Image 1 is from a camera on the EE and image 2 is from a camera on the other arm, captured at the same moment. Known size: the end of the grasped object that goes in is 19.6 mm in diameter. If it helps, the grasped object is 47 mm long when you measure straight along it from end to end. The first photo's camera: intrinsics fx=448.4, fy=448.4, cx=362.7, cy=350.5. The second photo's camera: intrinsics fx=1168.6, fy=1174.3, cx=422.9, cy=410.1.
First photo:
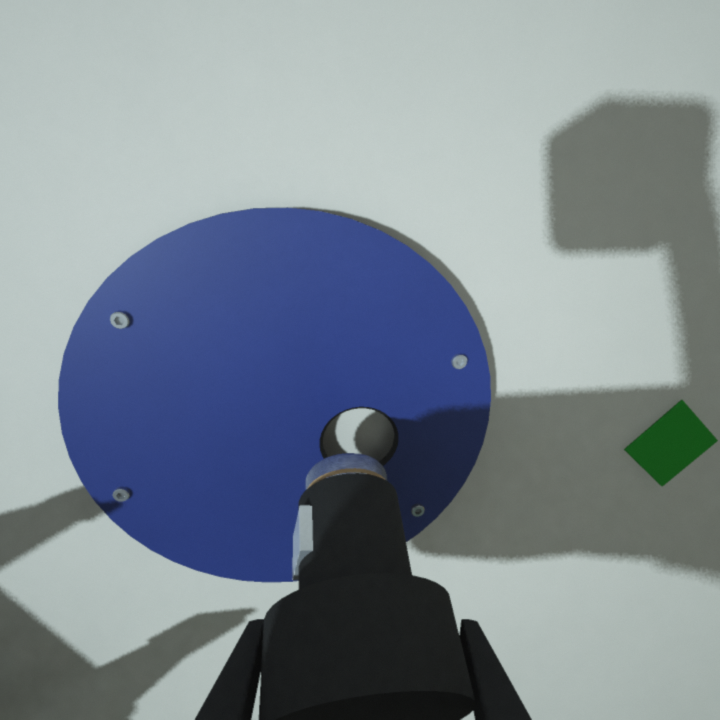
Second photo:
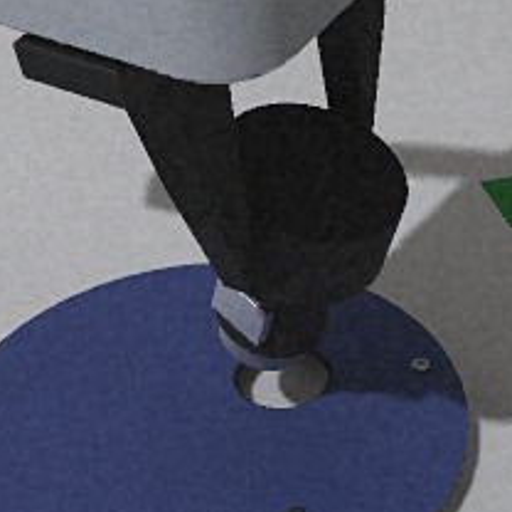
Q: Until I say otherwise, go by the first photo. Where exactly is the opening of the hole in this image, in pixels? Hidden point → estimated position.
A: [359, 441]
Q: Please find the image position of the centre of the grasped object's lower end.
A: [345, 476]
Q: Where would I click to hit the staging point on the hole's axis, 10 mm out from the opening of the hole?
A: [364, 463]
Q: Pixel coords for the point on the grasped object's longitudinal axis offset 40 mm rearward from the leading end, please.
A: [364, 671]
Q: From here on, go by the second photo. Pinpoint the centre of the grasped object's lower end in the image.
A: [265, 335]
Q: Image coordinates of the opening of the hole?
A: [282, 374]
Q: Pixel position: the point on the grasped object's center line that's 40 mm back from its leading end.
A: [305, 198]
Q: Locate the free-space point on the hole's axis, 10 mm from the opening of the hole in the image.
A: [280, 339]
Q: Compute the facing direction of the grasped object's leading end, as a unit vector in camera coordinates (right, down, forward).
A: [-0.29, 0.58, 0.76]
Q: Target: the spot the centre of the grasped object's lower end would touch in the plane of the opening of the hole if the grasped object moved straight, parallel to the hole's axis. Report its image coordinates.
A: [269, 388]
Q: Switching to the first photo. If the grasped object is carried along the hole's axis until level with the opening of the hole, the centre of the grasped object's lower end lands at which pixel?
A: [340, 443]
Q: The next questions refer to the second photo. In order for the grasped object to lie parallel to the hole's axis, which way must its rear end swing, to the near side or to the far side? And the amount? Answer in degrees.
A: far side, 12°
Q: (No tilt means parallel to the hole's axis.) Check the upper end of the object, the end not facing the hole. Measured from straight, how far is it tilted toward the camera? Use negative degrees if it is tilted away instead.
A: 12°
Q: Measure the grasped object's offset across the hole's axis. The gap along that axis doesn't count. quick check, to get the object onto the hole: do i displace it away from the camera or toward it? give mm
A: away from the camera, 4 mm
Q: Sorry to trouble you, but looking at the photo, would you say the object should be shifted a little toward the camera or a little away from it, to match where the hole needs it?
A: away
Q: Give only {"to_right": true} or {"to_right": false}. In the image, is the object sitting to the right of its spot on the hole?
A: {"to_right": false}
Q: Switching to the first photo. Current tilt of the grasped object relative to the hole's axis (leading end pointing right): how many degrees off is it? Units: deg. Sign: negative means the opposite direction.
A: 4
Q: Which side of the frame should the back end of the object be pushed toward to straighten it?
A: Right
